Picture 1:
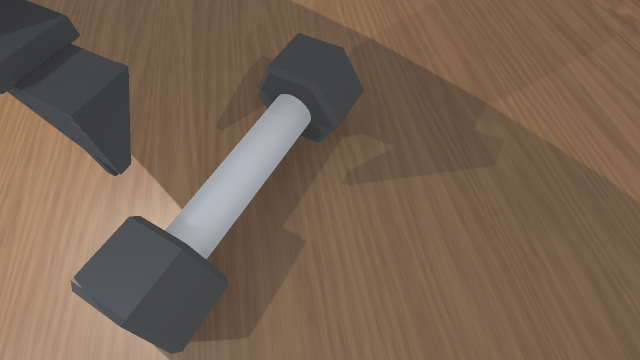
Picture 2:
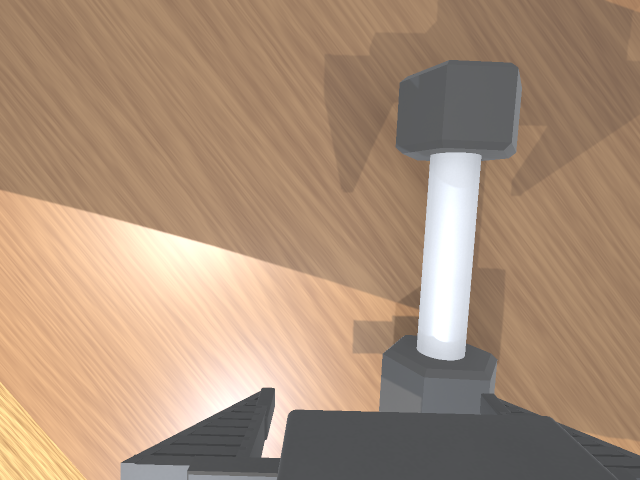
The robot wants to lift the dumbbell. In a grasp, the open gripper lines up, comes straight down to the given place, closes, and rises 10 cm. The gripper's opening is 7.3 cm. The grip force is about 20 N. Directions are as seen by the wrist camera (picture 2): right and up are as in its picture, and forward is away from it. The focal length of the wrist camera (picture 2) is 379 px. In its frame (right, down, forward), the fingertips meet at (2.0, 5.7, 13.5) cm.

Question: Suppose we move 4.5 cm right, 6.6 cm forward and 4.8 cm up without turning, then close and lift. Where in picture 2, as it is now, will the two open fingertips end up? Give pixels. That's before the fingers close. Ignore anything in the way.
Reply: (373, 255) and (511, 259)

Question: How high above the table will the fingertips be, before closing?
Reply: 1.8 cm

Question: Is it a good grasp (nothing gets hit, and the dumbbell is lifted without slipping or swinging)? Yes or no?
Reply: Yes

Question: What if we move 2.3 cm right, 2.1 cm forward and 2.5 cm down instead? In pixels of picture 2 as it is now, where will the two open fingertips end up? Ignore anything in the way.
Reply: (337, 436) and (514, 441)

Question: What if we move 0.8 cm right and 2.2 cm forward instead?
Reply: (300, 376) and (476, 380)
